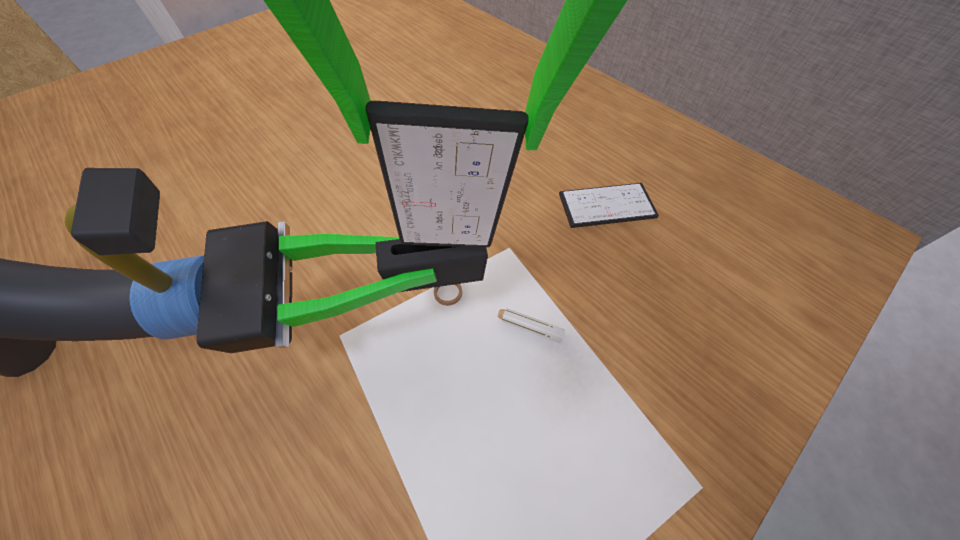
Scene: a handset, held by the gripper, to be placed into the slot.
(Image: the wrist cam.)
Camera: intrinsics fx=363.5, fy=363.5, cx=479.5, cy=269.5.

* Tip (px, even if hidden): [446, 241]
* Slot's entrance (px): [435, 244]
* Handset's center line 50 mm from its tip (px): [446, 206]
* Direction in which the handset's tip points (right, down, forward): [-0.10, 0.35, 0.93]
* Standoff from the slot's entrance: 13 mm
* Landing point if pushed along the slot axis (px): [446, 248]
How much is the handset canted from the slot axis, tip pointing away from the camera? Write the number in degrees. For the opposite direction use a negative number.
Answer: 0
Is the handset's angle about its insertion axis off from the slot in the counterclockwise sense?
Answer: No.
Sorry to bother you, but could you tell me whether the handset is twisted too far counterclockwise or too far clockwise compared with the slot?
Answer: Clockwise
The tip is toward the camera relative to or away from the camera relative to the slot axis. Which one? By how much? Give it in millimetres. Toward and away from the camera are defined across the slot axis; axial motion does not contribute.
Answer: Toward, 4 mm
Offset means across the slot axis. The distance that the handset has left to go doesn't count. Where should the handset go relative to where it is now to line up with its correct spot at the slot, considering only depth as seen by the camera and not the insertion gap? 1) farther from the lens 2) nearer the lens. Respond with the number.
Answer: 1
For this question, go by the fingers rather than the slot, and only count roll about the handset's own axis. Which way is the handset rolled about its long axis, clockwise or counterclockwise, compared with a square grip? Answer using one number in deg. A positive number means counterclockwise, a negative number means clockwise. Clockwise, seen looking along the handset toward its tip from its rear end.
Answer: 0
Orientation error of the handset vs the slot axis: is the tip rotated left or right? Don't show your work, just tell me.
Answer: Left
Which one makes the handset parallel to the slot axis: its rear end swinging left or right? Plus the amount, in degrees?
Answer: Left, 2°
